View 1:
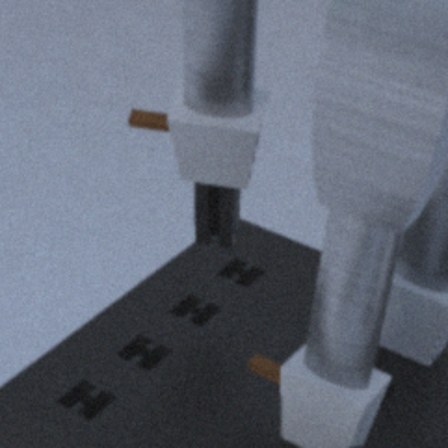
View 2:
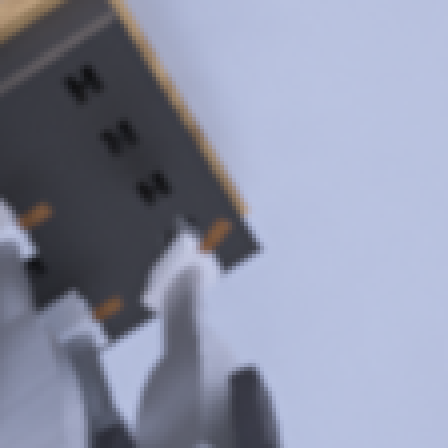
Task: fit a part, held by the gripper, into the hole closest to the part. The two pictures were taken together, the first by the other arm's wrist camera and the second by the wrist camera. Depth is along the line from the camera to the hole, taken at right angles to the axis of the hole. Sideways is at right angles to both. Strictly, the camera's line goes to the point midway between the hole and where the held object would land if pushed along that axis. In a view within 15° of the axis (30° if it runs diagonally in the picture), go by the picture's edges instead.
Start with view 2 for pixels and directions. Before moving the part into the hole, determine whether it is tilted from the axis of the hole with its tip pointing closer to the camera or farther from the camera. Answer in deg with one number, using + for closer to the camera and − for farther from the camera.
-17
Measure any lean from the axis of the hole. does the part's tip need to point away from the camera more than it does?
no
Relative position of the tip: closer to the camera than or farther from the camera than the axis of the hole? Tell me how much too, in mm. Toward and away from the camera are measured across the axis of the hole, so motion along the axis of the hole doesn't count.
farther, 4.2 mm
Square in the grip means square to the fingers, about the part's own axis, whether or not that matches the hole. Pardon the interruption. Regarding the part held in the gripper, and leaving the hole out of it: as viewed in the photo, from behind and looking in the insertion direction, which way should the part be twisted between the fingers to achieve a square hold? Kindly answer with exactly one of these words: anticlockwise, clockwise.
clockwise
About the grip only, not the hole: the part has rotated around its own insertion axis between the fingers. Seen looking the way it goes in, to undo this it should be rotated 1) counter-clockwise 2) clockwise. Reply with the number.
2
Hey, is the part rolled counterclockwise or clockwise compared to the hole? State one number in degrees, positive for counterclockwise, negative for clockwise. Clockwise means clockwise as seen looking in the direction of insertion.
23
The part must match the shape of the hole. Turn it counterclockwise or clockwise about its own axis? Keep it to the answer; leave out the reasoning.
clockwise
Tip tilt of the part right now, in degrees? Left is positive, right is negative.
-8°
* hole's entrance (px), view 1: [195, 310]
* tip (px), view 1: [217, 232]
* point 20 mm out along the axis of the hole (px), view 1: [205, 192]
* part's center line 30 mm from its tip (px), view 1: [218, 72]
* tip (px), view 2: [179, 234]
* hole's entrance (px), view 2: [153, 188]
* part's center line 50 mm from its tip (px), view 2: [185, 360]
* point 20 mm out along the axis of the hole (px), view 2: [181, 242]
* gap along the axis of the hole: 11.5 mm
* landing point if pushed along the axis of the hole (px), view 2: [164, 204]
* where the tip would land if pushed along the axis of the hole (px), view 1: [211, 297]
